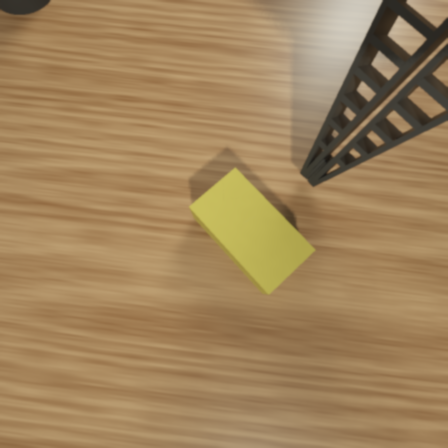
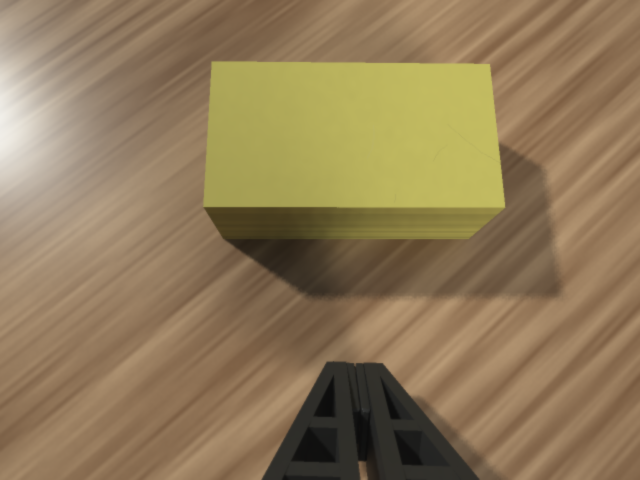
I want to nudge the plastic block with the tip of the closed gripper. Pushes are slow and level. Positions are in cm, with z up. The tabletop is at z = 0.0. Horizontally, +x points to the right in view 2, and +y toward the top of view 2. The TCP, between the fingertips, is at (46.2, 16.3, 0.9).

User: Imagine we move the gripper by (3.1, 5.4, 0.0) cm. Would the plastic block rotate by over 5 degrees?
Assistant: Yes

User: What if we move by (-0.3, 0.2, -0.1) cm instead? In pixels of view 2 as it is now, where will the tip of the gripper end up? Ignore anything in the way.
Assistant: (339, 374)

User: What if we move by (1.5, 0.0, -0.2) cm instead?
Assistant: (419, 385)

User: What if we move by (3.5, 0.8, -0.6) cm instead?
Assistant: (496, 348)

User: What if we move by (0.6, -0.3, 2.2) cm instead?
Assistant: (397, 405)
